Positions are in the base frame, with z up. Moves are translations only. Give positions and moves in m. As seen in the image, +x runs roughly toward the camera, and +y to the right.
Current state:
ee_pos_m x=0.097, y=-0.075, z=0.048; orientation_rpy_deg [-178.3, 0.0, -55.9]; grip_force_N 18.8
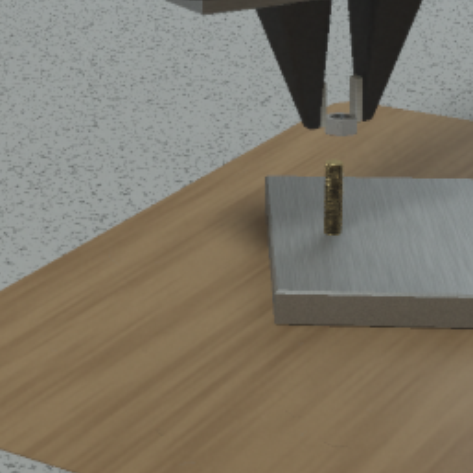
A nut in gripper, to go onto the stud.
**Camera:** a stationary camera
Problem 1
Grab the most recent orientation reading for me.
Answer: [-178.3, 0.0, -55.9]
